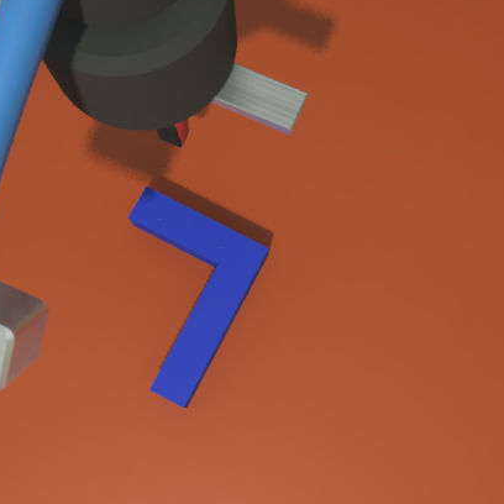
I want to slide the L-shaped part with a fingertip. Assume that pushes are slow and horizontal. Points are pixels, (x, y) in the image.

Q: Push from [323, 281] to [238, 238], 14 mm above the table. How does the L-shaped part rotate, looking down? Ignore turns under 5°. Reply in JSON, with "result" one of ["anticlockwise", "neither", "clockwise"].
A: {"result": "anticlockwise"}
